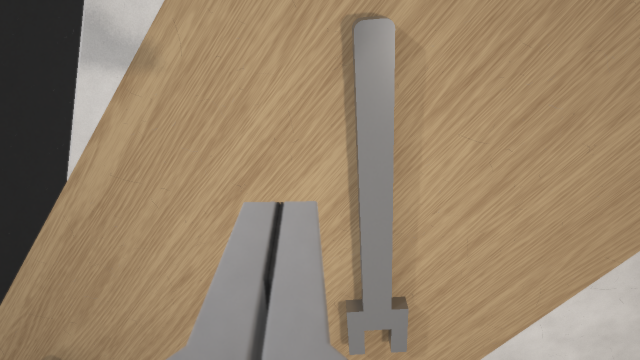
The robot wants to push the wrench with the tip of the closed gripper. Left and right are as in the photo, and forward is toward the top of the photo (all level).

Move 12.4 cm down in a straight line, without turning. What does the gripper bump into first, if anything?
Nothing
